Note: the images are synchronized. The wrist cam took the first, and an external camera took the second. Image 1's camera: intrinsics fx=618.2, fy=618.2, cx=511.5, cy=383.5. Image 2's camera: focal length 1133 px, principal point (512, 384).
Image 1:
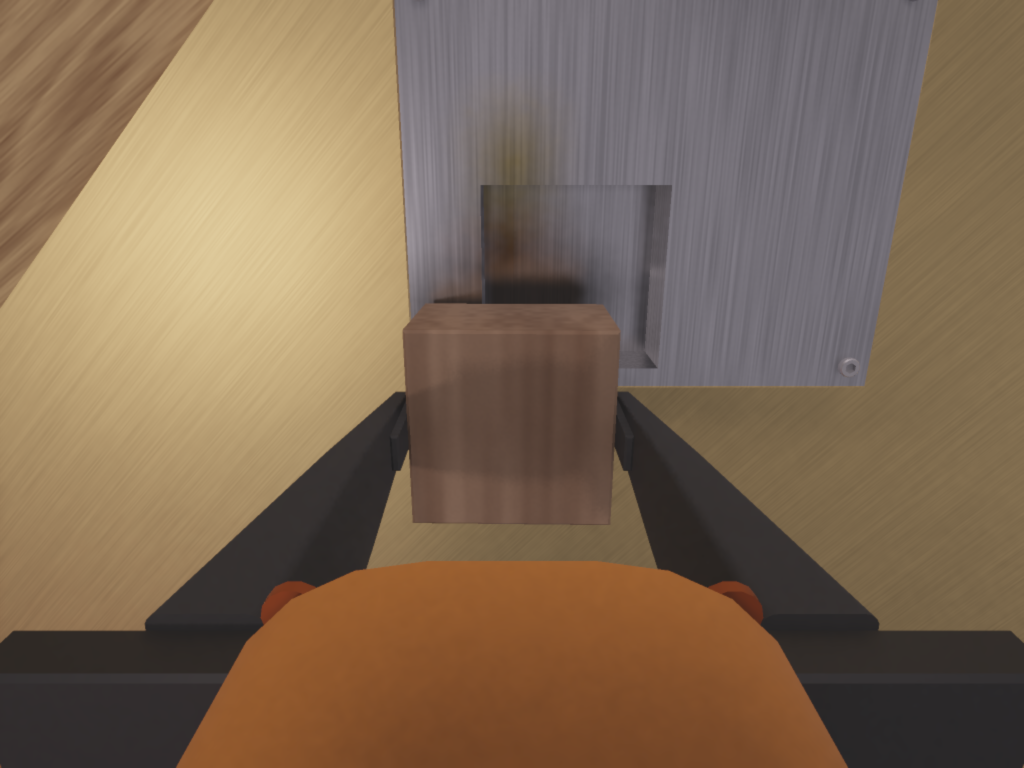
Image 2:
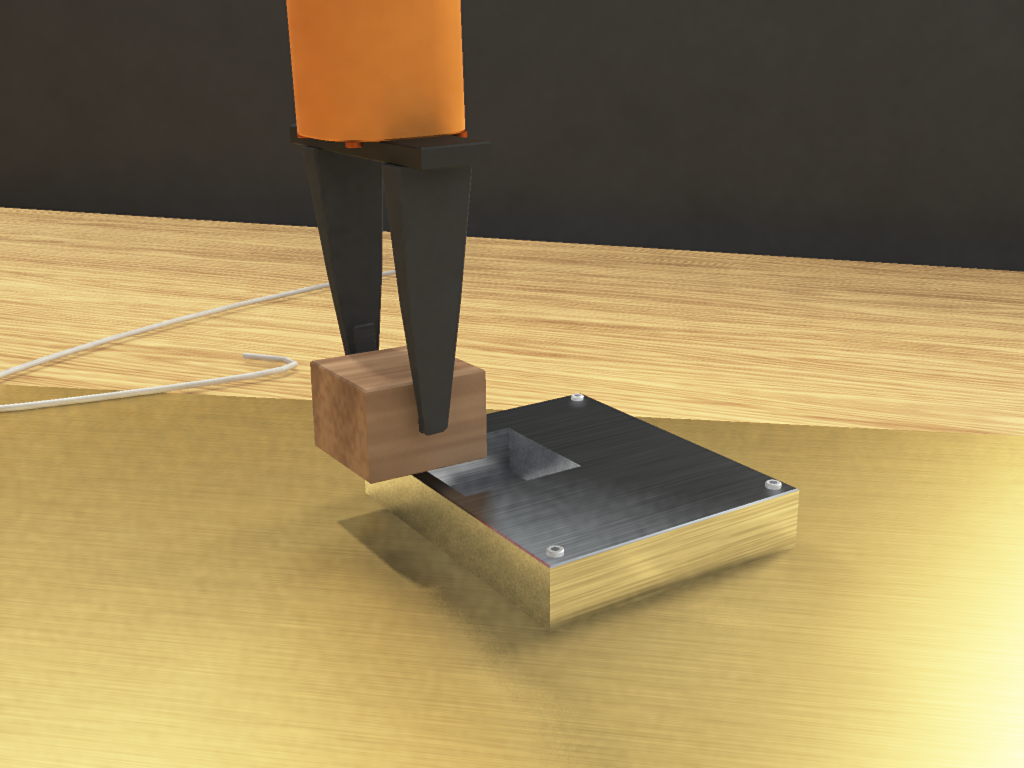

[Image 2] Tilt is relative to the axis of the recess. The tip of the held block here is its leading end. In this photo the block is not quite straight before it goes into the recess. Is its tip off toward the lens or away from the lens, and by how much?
Toward the lens, 1.5°

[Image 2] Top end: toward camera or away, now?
away

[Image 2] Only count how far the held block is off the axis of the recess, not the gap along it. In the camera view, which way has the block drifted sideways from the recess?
To the left

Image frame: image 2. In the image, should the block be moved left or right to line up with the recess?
Right

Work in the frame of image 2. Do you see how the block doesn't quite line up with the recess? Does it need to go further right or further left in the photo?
It needs to go further right.
